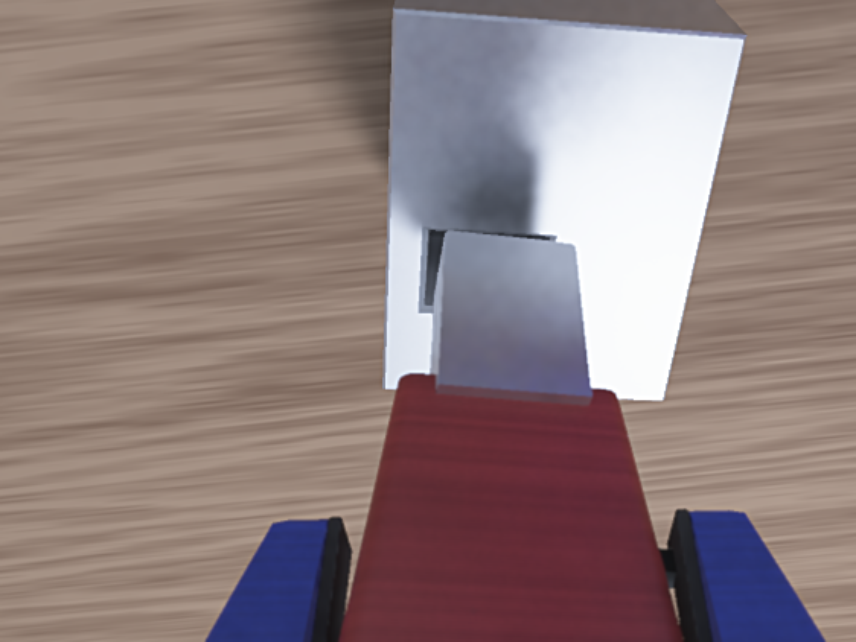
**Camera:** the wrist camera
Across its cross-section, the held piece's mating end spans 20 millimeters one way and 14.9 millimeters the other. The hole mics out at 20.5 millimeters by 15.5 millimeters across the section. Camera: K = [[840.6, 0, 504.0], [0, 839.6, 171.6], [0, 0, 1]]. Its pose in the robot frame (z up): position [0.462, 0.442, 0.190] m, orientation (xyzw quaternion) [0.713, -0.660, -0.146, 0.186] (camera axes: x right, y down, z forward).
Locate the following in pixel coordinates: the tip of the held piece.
[503, 267]
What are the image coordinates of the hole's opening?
[486, 274]
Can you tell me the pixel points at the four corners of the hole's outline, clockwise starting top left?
[427, 232], [550, 239], [541, 314], [423, 308]
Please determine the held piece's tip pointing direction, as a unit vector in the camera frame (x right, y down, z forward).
[-0.02, -0.67, 0.74]
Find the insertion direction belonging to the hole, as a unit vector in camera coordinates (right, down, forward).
[-0.04, -0.46, 0.89]
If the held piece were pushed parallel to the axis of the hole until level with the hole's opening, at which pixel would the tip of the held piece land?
[501, 235]
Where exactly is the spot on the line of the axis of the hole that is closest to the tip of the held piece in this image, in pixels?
[487, 307]
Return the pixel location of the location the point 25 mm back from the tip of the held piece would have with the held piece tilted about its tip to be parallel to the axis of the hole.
[509, 374]
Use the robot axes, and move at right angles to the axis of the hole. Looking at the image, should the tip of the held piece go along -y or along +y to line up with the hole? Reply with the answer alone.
+y
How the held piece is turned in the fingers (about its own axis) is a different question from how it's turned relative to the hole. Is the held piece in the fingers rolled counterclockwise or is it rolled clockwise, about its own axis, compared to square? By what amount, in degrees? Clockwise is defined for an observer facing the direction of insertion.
10° clockwise
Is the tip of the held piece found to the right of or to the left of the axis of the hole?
Right
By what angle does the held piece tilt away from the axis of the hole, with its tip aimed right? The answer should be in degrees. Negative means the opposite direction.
2
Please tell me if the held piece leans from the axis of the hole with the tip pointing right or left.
Right
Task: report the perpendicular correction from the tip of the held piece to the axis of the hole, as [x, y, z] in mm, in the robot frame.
[-7.9, 1.9, 0.0]
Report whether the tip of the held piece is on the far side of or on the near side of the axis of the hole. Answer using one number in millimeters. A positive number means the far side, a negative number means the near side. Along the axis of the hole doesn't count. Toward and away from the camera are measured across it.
-7.6
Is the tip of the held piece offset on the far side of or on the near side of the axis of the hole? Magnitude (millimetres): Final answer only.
7.6 mm to the near side
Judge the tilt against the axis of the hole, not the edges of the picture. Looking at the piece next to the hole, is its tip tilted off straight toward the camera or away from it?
Its tip is tilted off toward the camera.
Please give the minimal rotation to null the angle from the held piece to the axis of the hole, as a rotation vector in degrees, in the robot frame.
[0, 15, 0]
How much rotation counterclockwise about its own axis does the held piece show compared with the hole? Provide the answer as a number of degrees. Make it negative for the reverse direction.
-4
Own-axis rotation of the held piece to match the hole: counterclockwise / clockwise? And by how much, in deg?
4° counterclockwise
